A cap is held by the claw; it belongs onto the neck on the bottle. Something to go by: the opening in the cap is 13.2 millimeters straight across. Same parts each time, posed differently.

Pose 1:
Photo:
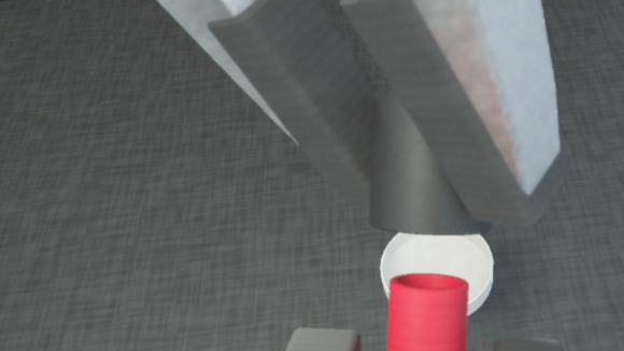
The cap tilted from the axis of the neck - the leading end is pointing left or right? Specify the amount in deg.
0°
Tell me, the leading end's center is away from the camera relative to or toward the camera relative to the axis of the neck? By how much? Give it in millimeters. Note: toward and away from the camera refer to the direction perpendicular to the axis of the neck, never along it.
0 mm
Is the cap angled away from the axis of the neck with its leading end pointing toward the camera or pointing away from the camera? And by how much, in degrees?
0°
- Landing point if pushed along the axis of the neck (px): (429, 280)
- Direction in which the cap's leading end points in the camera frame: [-0.04, 0.99, 0.16]

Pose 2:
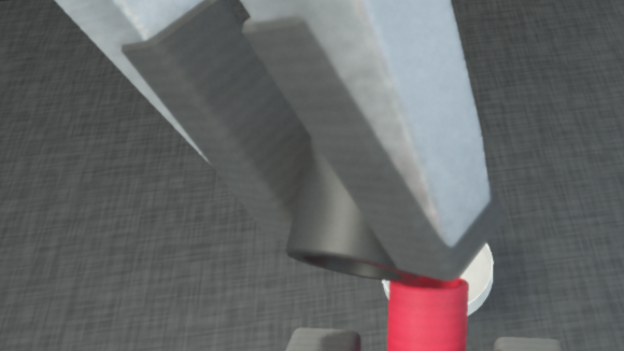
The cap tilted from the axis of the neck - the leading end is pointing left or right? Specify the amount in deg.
Left, 9°
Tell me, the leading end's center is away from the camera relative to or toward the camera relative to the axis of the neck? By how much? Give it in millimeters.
Toward, 8 mm
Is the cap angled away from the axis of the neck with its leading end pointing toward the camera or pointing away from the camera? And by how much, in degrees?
Toward, 19°
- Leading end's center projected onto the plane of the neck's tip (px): (352, 292)
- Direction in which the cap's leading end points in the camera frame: [-0.18, 0.97, -0.19]

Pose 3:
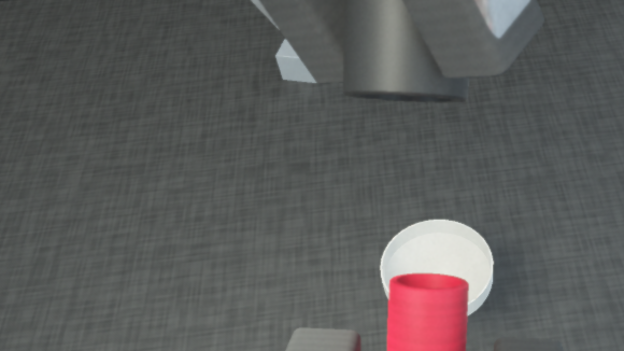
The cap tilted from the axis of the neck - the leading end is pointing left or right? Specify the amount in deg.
0°
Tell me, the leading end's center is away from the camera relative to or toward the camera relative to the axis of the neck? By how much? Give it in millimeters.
Away, 3 mm
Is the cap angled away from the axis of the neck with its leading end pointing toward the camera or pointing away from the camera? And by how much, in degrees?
0°
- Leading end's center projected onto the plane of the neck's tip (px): (399, 276)
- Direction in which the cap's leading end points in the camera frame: [-0.04, 0.99, 0.16]
